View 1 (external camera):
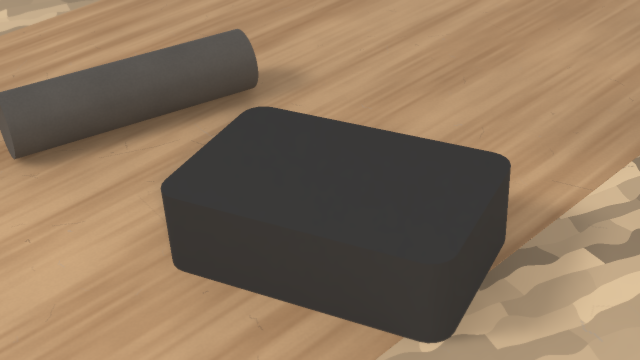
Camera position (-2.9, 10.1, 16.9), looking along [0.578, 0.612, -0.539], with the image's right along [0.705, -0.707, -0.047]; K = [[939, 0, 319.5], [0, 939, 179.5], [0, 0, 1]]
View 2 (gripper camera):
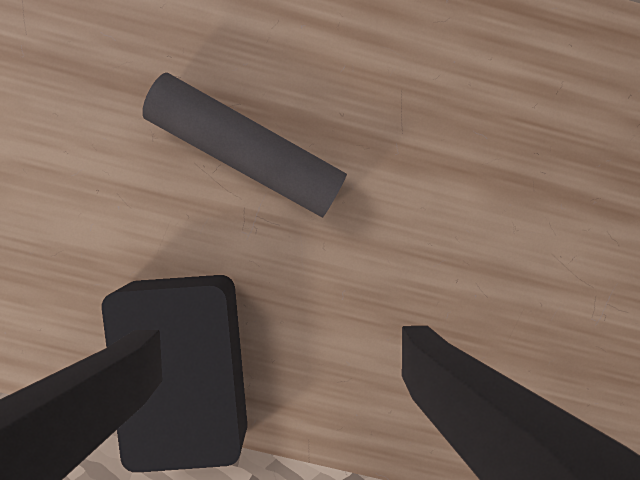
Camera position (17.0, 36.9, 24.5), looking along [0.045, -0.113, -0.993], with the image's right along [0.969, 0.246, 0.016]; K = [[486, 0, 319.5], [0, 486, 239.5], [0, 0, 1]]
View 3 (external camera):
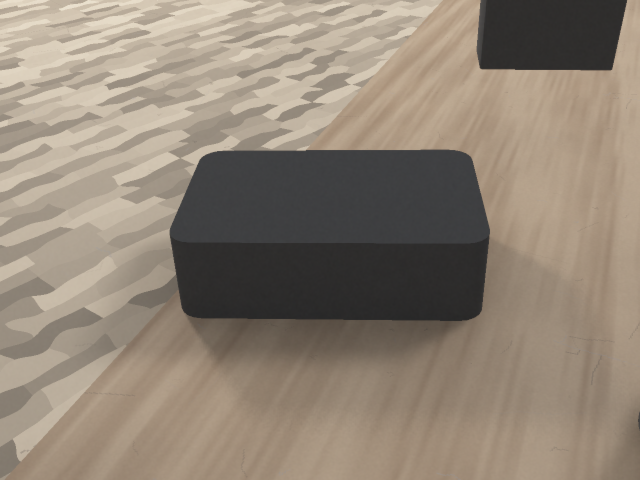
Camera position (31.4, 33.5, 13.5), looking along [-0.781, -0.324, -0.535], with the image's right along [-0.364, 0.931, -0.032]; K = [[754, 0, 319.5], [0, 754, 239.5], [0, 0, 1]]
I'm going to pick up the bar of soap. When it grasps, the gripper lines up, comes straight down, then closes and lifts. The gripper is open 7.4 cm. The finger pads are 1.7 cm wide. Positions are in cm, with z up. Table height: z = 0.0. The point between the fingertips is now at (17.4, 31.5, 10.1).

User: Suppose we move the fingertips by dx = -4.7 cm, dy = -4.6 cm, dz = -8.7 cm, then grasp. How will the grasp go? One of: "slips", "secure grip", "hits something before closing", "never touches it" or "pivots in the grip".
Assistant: secure grip

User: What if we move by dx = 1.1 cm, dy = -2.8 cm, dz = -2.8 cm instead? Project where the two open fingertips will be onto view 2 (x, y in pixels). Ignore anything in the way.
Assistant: (197, 406) and (395, 402)

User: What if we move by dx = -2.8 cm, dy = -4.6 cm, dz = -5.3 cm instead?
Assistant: (111, 396) and (286, 393)

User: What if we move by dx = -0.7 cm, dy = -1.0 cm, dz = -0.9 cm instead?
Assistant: (142, 370) and (369, 366)

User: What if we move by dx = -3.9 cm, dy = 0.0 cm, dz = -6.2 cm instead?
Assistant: (116, 283) and (288, 280)

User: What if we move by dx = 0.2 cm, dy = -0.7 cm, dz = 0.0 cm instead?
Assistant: (164, 378) and (403, 374)

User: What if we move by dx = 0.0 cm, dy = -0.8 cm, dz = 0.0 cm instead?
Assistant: (156, 378) and (395, 374)

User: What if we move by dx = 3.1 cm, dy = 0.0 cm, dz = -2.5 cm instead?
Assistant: (267, 351) and (472, 348)
